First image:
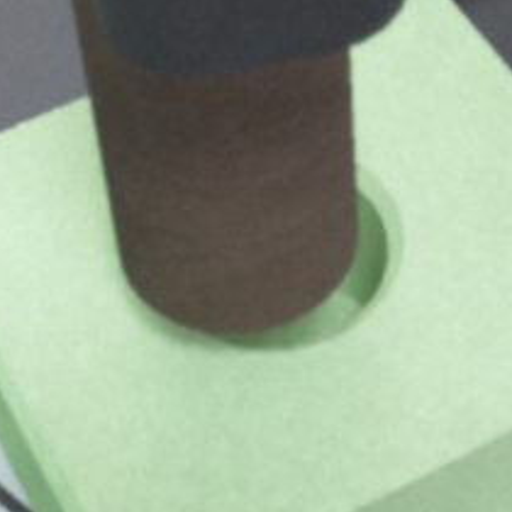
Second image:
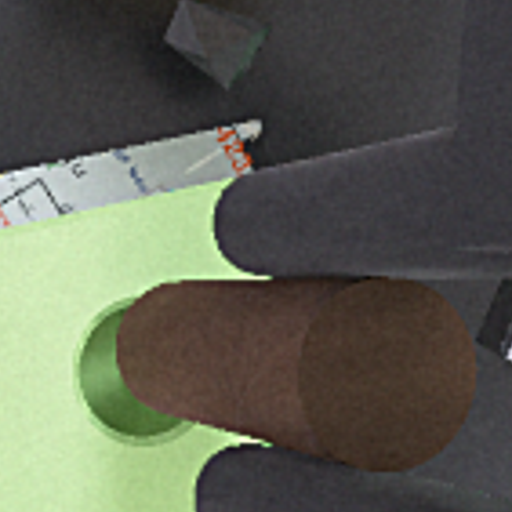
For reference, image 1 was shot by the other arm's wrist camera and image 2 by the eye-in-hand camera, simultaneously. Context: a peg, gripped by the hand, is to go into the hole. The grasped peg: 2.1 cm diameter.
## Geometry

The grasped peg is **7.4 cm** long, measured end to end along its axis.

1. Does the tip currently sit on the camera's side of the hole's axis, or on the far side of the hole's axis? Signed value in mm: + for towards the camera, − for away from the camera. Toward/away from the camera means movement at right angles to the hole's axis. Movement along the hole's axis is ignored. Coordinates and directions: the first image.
4.4
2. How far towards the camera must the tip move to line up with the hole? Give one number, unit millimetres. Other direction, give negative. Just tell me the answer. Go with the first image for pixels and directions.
-4.4
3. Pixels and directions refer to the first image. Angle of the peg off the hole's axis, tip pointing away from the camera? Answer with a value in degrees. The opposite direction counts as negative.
0.0
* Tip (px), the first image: [238, 233]
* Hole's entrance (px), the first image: [271, 241]
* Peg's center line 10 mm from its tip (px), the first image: [229, 159]
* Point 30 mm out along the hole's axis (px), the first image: [248, 10]
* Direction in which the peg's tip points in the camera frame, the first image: [0.04, 0.70, 0.71]
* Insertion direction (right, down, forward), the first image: [0.04, 0.70, 0.71]
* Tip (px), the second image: [180, 348]
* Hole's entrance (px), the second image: [145, 371]
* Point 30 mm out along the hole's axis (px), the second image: [204, 382]
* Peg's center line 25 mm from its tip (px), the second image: [234, 355]
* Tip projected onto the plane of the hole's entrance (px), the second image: [167, 346]
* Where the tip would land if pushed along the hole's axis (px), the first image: [244, 284]
